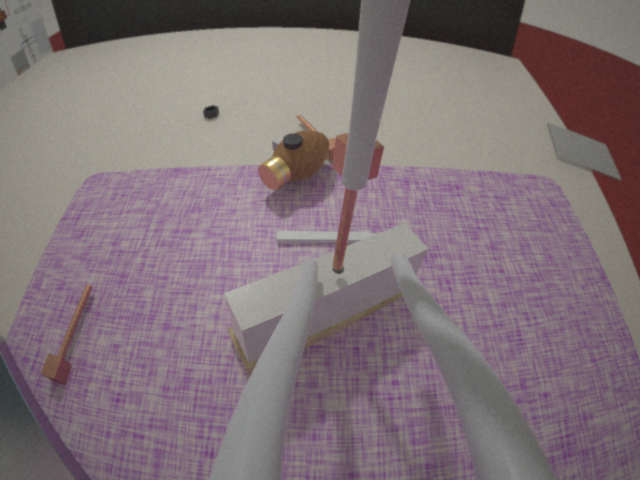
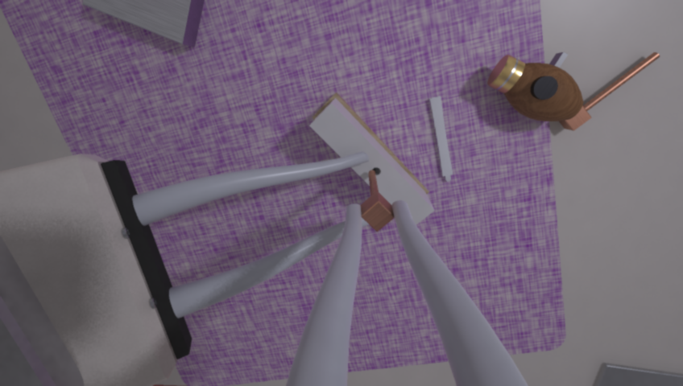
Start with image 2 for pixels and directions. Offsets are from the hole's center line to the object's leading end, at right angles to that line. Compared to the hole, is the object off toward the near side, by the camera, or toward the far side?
Toward the near side, 0.9 mm.

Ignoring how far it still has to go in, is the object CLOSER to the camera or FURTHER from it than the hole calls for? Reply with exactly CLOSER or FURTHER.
CLOSER

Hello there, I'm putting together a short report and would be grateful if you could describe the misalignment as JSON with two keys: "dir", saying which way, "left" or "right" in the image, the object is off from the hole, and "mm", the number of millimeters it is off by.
{"dir": "left", "mm": 2.8}
